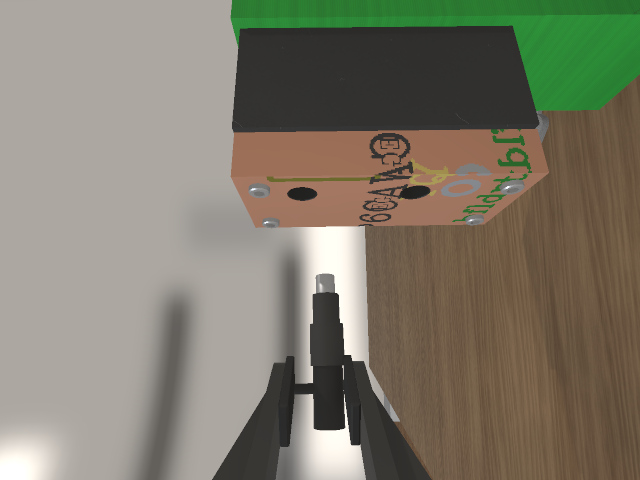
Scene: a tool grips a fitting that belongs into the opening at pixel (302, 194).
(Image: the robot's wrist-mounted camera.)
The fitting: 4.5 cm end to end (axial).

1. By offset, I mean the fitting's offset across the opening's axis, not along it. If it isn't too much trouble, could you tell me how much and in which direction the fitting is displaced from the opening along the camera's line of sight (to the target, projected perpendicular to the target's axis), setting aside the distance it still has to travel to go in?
34 mm away from the camera

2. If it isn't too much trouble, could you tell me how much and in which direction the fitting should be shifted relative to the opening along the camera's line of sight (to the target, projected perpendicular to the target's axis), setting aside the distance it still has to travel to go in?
34 mm toward the camera

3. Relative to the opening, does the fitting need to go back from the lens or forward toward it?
Forward toward the lens, 34 mm.

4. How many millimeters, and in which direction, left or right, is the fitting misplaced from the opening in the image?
6 mm, right
